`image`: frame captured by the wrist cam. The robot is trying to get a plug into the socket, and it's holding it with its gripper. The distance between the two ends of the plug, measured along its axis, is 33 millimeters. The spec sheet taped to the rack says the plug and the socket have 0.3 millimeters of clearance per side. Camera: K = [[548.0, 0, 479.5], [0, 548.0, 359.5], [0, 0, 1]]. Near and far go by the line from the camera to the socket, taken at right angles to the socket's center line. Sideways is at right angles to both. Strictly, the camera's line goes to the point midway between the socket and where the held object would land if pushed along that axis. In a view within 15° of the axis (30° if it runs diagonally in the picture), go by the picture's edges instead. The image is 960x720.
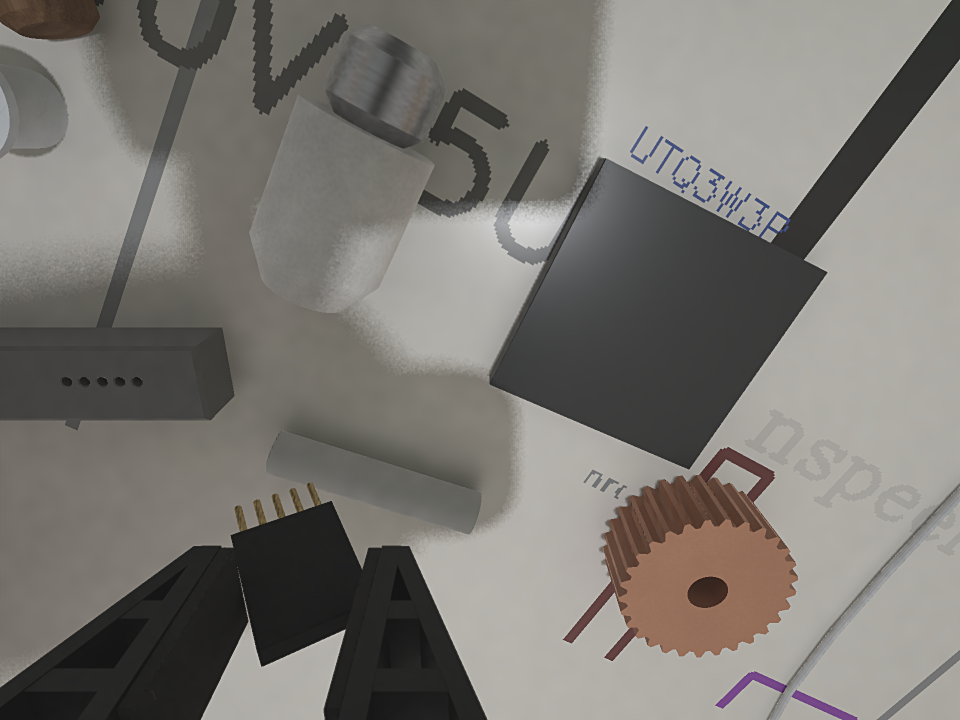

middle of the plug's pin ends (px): (274, 496)
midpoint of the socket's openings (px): (101, 382)
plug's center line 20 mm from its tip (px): (299, 571)
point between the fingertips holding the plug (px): (307, 584)
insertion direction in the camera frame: [0.00, -0.36, 0.93]
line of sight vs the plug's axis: 44 degrees
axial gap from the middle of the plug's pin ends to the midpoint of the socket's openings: 7 mm
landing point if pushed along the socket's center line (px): (285, 477)
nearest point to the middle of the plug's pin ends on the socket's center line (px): (78, 396)

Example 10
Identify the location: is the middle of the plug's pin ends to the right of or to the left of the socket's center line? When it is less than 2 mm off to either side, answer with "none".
right

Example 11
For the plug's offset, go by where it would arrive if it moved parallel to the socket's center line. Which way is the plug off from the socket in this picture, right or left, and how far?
Right, 39 mm

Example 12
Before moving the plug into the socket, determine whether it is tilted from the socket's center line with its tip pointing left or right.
left

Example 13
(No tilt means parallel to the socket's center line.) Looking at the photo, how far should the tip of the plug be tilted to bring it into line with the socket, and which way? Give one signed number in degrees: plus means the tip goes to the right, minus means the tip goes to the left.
28°
